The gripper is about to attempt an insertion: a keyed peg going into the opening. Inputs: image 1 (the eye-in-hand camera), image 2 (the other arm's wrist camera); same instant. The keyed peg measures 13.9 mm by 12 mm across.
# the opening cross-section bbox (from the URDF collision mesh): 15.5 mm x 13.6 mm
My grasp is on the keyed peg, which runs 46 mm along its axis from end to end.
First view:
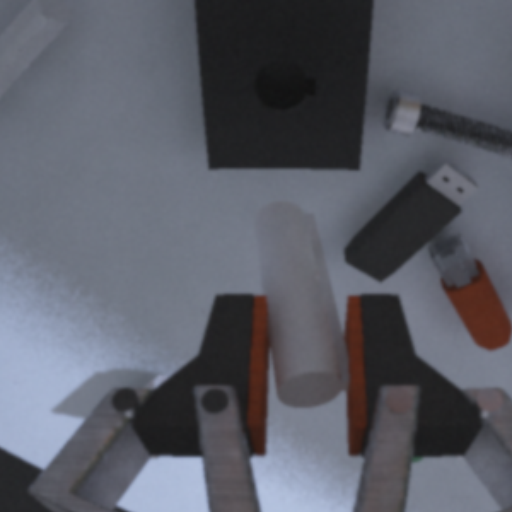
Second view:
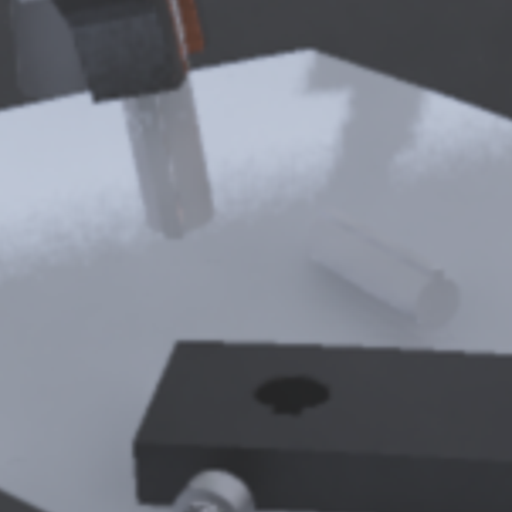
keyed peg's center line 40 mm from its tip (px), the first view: [305, 365]
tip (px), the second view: [180, 216]
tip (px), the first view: [279, 221]
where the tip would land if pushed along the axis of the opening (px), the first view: [283, 148]
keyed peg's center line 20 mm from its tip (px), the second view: [160, 114]

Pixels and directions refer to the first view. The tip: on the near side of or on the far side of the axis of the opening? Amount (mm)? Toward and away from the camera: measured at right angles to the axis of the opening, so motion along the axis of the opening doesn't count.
far side, 18.2 mm

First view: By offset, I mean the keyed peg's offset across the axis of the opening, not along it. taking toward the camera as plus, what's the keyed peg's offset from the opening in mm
-18.2 mm
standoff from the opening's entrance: 33.8 mm

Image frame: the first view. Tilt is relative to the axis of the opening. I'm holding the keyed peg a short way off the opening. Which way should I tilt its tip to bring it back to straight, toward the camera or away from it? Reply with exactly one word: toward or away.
away
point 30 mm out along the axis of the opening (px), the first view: [277, 143]
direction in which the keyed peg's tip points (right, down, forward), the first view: [-0.15, -0.81, 0.57]

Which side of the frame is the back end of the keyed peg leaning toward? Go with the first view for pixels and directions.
Right

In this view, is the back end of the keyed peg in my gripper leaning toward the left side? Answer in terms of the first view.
No
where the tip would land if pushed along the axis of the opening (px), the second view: [192, 388]
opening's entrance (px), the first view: [281, 87]
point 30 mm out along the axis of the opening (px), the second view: [287, 238]
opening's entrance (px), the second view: [292, 391]

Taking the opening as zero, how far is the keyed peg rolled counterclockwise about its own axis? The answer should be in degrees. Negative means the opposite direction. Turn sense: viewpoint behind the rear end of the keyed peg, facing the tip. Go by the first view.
+1

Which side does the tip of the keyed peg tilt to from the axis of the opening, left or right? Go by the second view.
right
